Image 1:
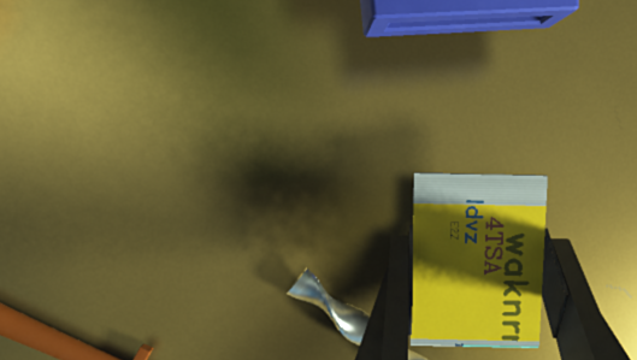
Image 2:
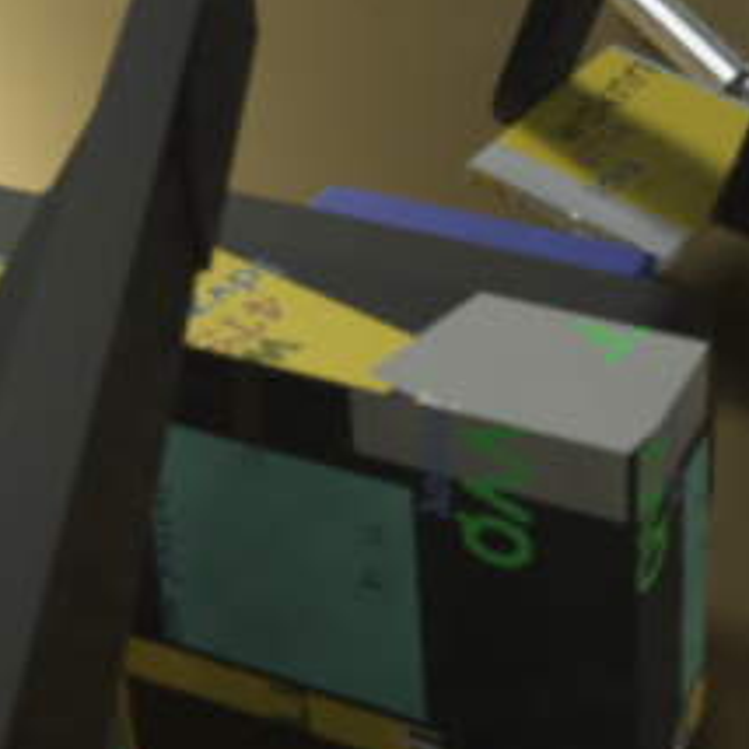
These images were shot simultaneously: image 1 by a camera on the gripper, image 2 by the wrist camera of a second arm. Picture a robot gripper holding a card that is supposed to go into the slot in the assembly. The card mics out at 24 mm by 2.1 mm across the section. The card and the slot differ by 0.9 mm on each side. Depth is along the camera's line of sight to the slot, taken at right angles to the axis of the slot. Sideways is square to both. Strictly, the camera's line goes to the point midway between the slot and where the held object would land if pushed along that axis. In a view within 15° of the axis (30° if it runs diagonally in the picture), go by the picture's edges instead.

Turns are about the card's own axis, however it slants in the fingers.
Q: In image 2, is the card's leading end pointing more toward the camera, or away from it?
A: Toward

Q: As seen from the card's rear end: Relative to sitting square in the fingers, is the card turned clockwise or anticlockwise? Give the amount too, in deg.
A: 0°
